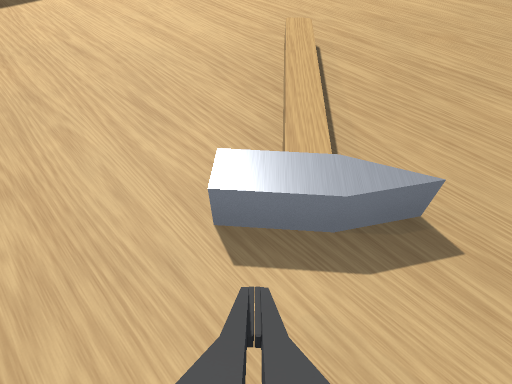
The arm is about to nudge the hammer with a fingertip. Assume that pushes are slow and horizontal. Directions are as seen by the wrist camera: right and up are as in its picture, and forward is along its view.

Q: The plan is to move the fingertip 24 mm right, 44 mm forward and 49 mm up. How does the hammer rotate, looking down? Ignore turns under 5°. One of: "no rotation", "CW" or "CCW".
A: no rotation

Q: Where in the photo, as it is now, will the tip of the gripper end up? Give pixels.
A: (302, 166)

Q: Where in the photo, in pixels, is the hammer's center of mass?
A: (301, 173)

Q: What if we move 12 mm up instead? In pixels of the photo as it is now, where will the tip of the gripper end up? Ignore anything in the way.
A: (254, 259)

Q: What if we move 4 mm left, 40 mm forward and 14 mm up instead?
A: (247, 235)

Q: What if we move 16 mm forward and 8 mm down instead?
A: (255, 297)

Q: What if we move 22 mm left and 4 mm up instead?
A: (193, 280)

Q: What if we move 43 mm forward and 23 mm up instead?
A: (255, 218)
